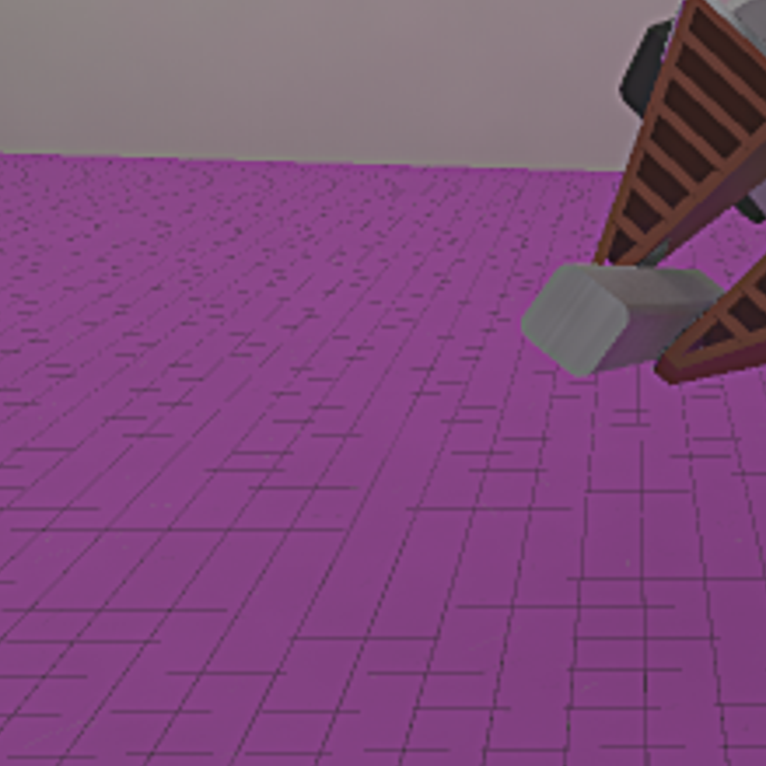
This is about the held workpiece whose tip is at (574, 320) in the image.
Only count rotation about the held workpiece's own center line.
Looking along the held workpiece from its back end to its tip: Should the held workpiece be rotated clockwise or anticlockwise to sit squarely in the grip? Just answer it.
Anticlockwise
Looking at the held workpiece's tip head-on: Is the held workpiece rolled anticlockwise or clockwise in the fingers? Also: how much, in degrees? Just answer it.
Anticlockwise, 4 degrees
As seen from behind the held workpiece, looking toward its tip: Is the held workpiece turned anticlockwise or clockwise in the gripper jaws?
Clockwise
